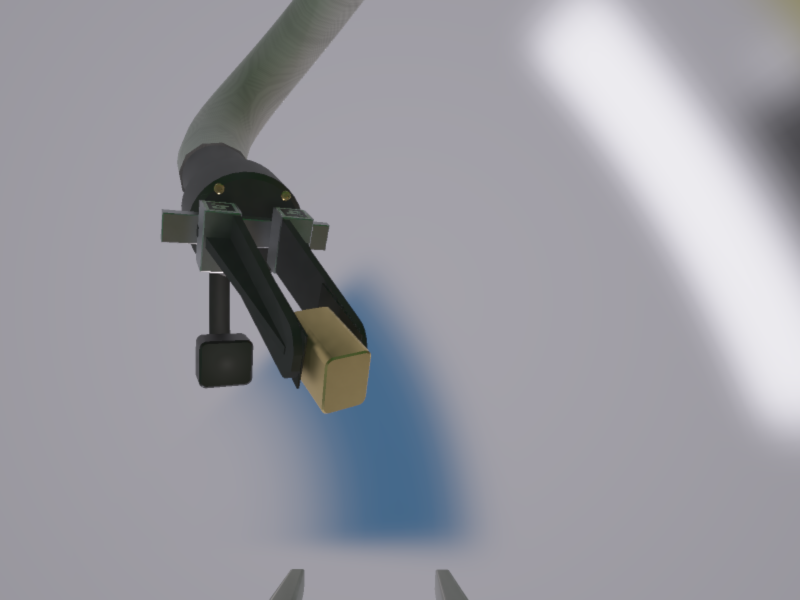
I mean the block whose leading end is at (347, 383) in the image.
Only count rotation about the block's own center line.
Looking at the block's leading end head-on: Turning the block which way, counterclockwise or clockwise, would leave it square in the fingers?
Clockwise
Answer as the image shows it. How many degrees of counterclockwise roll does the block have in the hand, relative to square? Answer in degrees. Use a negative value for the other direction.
6
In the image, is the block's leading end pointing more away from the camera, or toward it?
Toward
